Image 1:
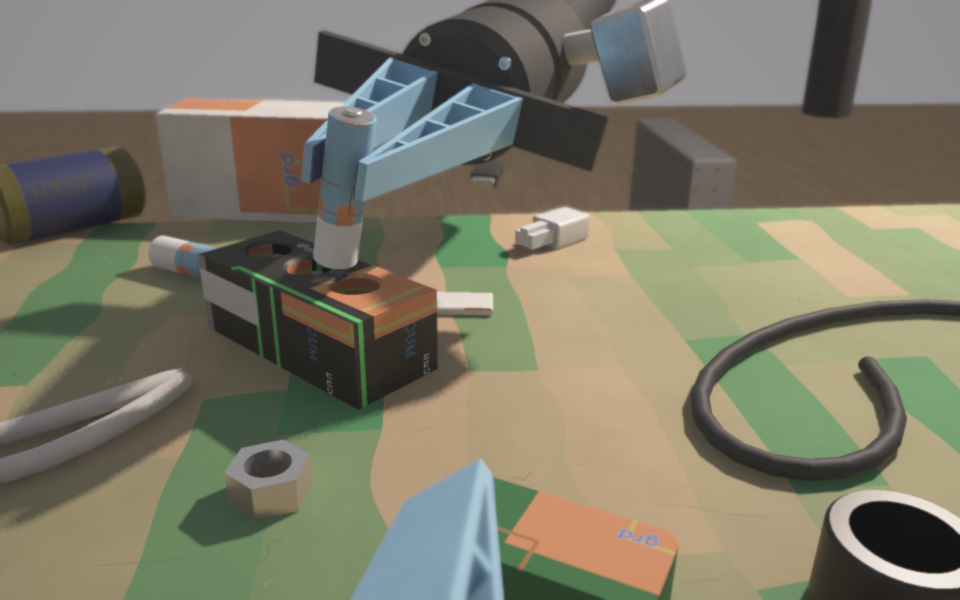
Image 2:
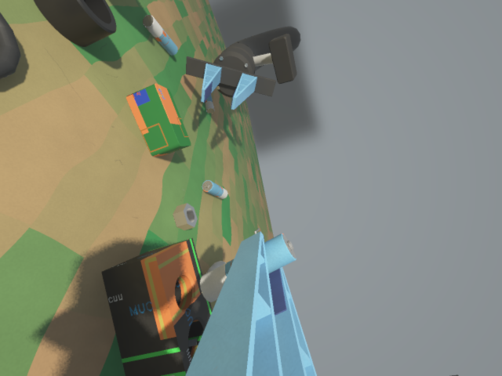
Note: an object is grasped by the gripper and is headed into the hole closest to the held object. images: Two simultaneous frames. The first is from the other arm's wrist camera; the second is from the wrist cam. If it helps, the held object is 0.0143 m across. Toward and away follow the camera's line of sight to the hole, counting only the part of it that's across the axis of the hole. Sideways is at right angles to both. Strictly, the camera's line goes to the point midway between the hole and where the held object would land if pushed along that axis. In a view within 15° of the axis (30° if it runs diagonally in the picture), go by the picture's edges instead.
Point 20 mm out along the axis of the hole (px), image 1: x=352, y=227
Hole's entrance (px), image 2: x=185, y=291
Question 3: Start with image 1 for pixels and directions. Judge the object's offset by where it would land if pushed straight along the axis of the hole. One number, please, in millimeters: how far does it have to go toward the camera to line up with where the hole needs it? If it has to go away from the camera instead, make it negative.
-1 mm
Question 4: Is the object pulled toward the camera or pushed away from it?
pulled
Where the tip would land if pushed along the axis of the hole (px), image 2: x=192, y=292
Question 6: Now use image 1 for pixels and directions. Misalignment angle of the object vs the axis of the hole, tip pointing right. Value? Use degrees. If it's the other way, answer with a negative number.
-9
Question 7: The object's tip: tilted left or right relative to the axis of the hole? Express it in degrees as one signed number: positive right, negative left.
-9
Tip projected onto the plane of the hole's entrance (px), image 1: x=337, y=285
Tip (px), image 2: x=208, y=288
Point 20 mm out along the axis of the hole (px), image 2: x=220, y=282
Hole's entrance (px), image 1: x=355, y=283
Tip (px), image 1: x=335, y=258
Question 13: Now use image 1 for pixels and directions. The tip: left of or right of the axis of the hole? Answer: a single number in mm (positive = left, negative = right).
6
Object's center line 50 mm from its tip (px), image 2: x=289, y=246
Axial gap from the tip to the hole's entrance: 10 mm
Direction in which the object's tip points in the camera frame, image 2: [-0.85, 0.50, 0.16]
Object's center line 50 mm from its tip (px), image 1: x=352, y=114
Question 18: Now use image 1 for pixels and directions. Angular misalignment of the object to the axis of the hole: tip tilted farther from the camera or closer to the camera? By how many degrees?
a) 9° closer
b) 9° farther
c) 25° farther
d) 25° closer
b
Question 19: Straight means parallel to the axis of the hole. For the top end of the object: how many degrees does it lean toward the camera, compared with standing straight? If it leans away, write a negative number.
+9°
